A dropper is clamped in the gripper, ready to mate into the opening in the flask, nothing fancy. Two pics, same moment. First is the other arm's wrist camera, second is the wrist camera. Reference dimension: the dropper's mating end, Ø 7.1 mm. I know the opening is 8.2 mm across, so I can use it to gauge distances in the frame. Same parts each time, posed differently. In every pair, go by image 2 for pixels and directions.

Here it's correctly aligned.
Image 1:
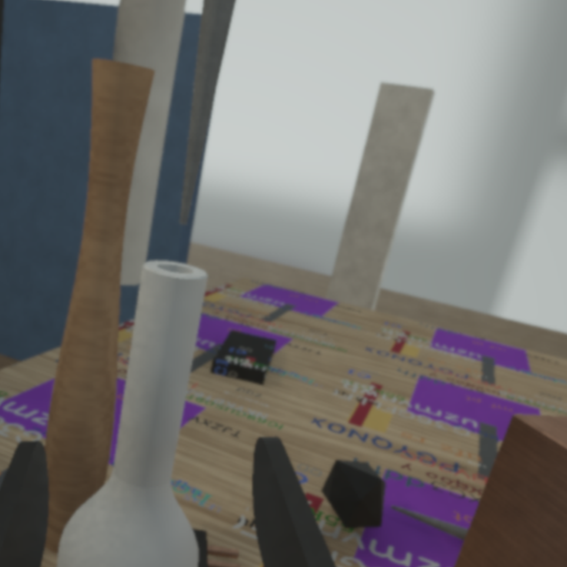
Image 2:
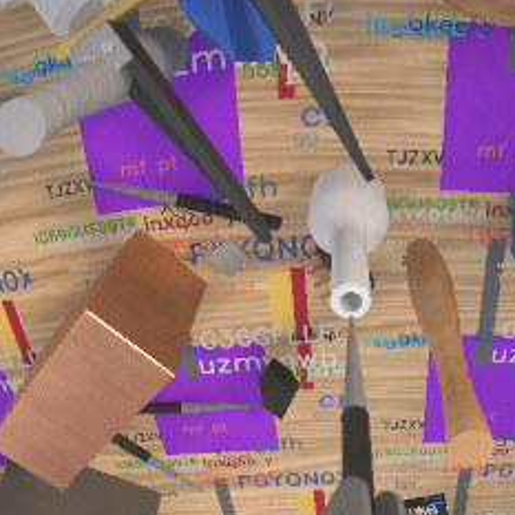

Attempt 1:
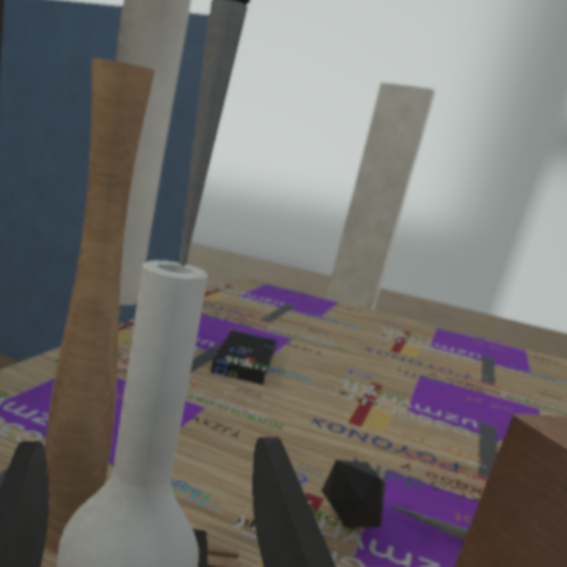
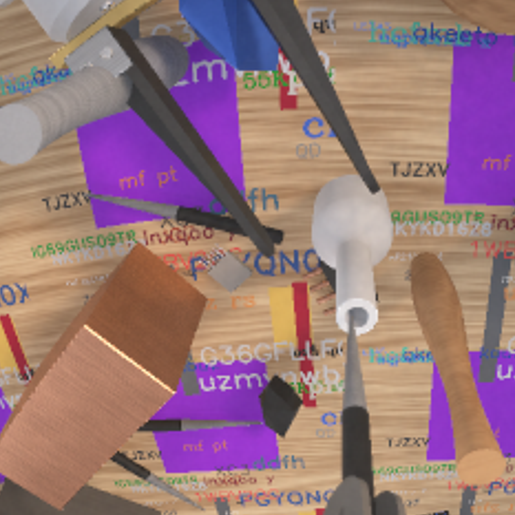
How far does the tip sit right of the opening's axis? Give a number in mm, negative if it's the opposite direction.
-1.8
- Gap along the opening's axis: 1.3 mm

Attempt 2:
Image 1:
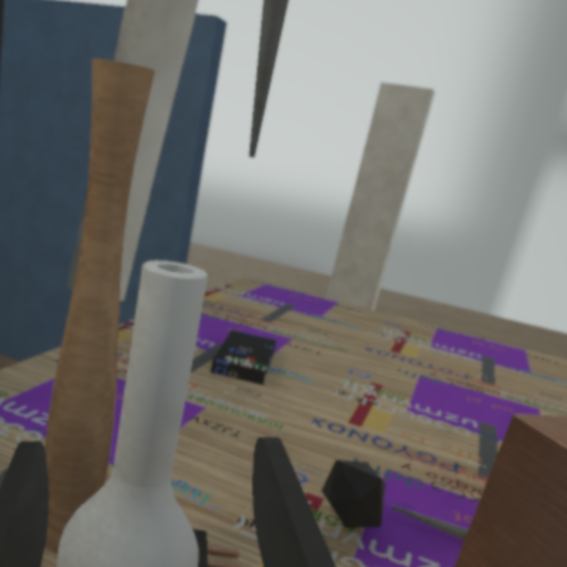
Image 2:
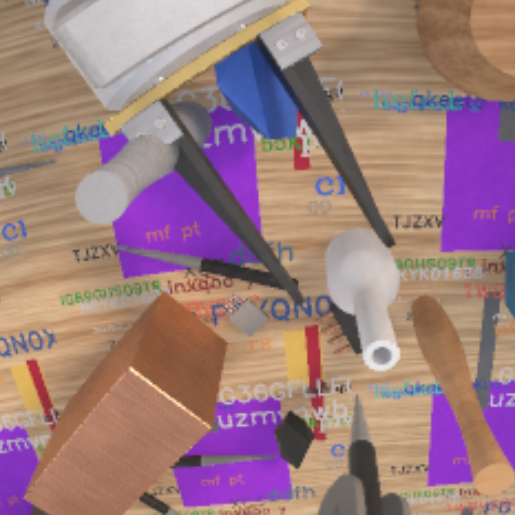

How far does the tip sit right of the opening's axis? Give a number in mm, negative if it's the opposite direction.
-11.9
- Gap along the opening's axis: 25.2 mm
